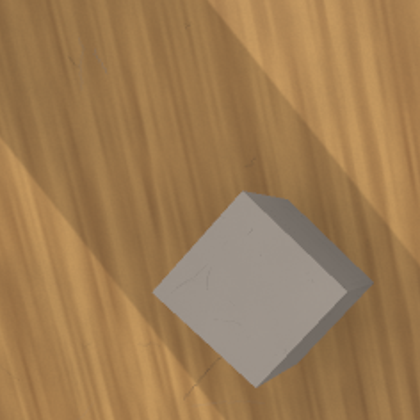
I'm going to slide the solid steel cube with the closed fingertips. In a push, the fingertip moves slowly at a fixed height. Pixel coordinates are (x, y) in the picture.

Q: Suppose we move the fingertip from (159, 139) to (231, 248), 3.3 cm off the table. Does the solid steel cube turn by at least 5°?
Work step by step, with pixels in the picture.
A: In the picture, it goes mostly down.
The center of mass is at (273, 287). Projected to the push's height, it's at (259, 289).
The push's line passes through the center of mass.
Pushing down, through the center of mass, slides it with almost no turn.
Answer: No.
